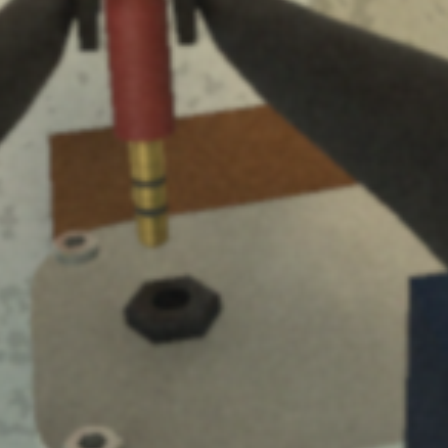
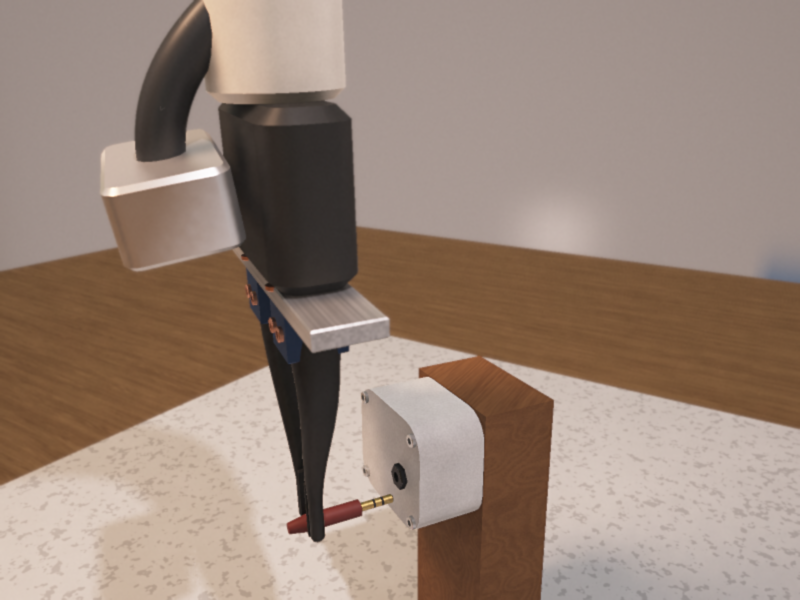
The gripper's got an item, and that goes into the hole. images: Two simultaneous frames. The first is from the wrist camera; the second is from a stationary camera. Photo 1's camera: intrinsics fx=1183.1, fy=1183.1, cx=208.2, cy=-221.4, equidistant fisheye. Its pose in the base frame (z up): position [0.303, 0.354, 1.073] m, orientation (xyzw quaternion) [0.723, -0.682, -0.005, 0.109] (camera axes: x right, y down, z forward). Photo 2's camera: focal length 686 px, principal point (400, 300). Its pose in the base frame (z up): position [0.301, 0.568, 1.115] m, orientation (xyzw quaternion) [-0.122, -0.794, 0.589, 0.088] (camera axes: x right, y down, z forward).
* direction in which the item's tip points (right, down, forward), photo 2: [0.91, -0.16, 0.37]

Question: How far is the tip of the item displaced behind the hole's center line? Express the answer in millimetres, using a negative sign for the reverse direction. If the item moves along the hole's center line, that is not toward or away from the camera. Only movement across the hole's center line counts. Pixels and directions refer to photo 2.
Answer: 4
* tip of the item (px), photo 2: (392, 497)
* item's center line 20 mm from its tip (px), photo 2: (345, 511)
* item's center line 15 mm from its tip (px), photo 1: (144, 120)
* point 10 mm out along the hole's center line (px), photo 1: (160, 220)
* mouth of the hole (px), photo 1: (171, 298)
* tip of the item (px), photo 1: (154, 242)
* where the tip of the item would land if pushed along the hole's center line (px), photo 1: (156, 258)
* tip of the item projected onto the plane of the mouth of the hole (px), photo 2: (397, 496)
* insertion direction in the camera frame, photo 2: [0.89, -0.13, 0.43]

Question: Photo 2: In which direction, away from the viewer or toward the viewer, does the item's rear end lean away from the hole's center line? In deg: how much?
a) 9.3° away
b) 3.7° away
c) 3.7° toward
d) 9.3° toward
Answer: b
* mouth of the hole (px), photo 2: (396, 477)

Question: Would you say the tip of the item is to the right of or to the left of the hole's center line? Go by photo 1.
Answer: left

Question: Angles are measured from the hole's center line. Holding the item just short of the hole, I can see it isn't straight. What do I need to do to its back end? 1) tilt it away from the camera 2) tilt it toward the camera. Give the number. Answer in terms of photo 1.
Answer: 2

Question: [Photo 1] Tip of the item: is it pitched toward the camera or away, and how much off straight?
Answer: Toward, 2.6°

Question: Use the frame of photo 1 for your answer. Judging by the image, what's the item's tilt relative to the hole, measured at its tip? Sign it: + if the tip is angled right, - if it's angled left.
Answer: -2.7°

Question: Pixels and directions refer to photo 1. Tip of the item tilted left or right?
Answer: Left

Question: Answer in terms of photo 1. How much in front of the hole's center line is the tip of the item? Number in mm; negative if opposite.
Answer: -8

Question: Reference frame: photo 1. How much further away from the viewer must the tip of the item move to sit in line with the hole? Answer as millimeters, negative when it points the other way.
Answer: -8
